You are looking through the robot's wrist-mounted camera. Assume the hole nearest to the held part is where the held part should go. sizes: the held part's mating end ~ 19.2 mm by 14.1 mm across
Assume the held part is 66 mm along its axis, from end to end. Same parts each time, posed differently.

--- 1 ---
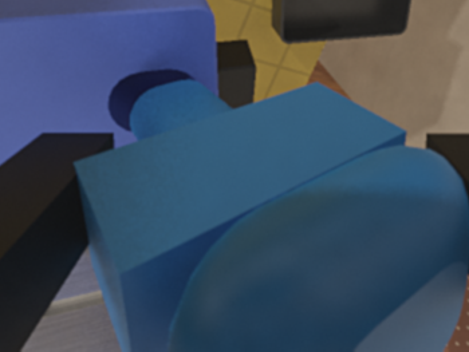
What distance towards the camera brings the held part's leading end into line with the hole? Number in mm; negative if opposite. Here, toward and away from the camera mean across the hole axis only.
-0.1
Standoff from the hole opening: 4.9 mm

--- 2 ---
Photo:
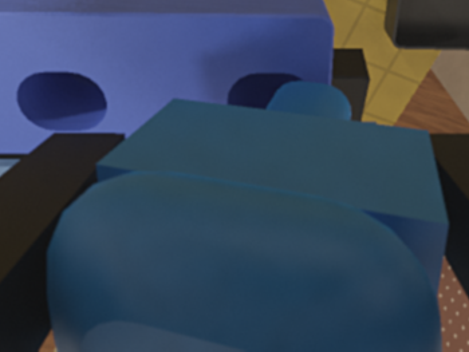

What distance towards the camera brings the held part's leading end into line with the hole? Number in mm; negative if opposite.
0.8
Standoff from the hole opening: 2.5 mm

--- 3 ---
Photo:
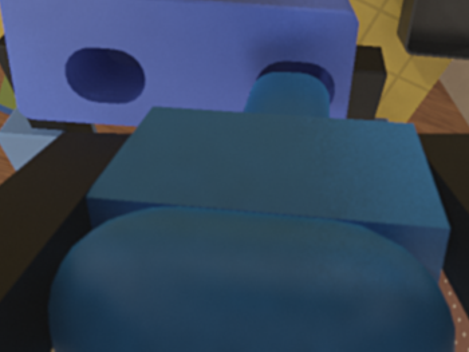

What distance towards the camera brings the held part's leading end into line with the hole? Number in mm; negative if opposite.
-3.5
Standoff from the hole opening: 10.4 mm

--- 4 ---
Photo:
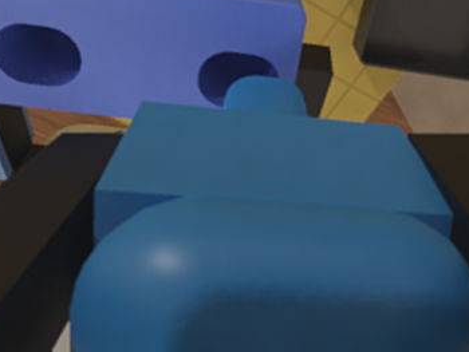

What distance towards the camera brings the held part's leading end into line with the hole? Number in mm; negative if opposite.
0.3
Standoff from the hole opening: 9.6 mm

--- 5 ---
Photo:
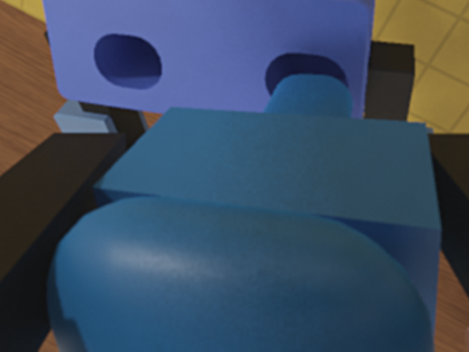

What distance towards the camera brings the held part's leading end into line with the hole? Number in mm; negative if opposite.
0.2
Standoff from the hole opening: 5.6 mm

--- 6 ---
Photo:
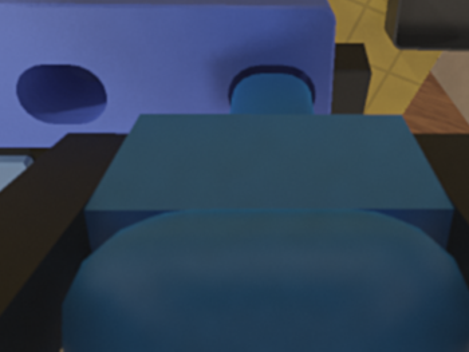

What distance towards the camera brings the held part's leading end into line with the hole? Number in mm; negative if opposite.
0.0
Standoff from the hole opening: 1.5 mm
